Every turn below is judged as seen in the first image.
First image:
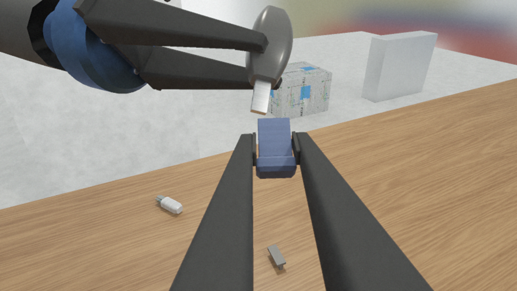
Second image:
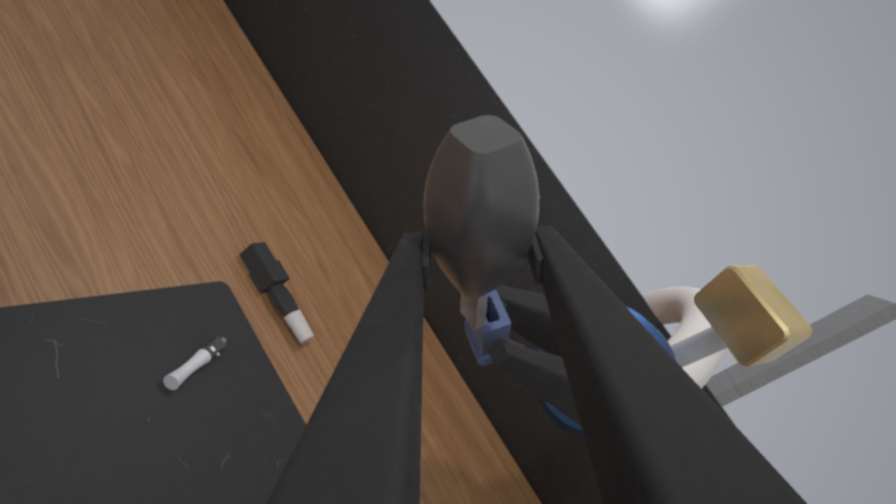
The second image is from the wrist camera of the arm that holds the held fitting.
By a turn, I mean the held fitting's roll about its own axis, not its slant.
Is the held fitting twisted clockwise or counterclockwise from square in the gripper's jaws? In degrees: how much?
31° clockwise
